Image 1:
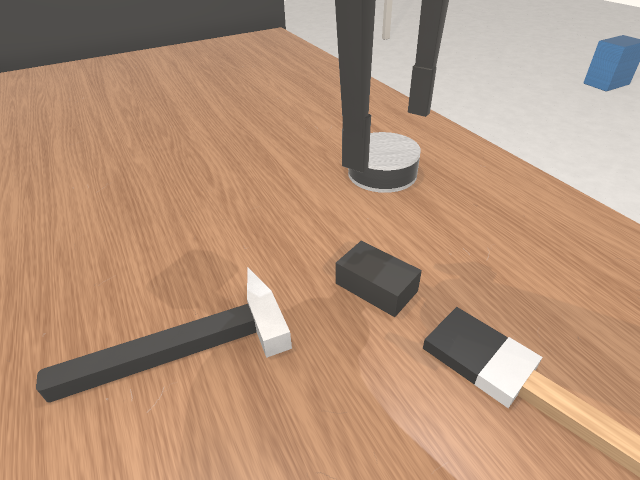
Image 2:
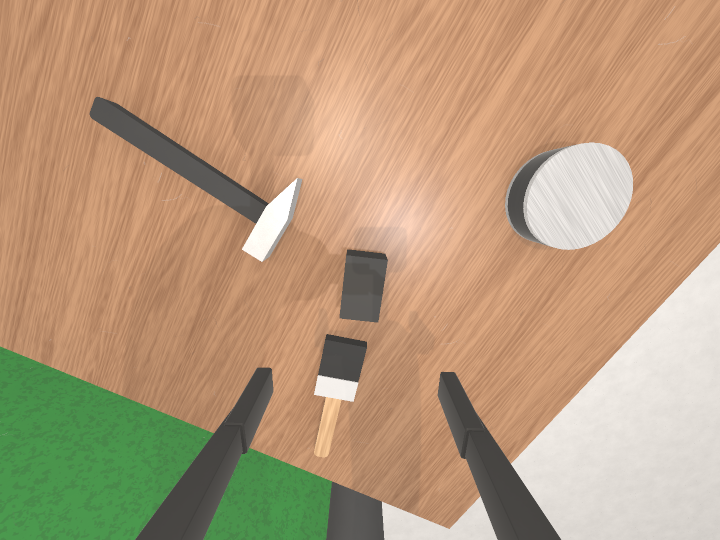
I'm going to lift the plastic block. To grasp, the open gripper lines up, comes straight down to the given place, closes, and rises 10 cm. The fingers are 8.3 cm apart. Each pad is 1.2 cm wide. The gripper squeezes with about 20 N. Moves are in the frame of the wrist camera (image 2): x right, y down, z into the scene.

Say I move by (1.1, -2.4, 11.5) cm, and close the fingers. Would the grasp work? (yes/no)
no

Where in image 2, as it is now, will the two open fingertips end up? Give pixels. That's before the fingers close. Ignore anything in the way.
(324, 303) and (414, 305)

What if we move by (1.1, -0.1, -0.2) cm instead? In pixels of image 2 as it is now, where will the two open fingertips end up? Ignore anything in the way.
(294, 379) and (462, 383)

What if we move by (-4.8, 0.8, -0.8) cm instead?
(165, 404) and (341, 408)

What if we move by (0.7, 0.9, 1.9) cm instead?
(296, 382) and (441, 385)

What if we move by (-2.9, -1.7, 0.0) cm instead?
(214, 345) and (380, 349)
